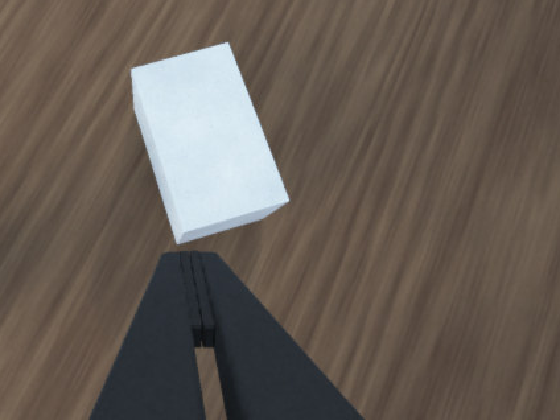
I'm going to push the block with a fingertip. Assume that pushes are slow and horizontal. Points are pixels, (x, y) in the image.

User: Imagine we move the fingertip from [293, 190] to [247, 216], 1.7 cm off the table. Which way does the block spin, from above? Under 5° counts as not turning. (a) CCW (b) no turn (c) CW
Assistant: c
